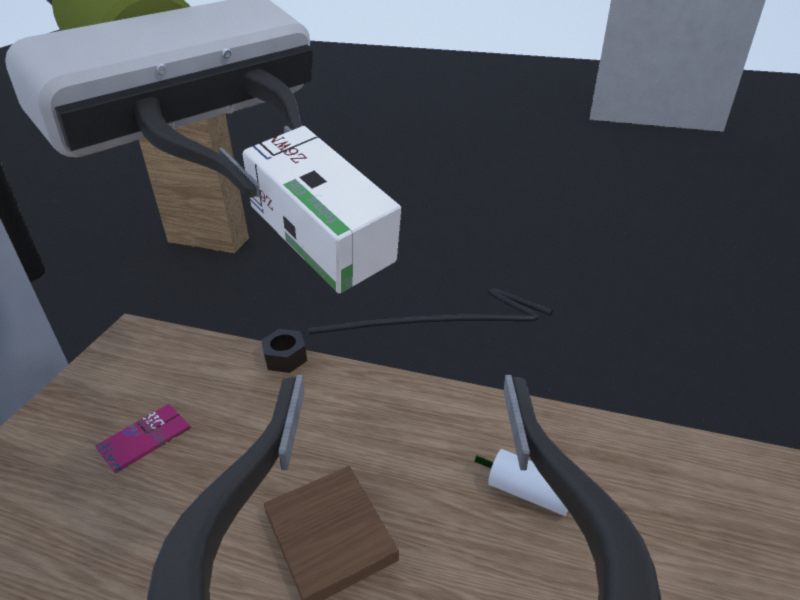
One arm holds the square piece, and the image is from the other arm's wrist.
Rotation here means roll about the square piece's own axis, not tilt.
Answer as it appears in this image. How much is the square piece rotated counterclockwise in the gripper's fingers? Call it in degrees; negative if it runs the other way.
5
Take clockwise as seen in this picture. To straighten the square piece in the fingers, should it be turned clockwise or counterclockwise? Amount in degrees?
clockwise, 5 degrees
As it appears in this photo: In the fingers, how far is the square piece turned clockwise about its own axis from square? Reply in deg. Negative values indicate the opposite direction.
-5
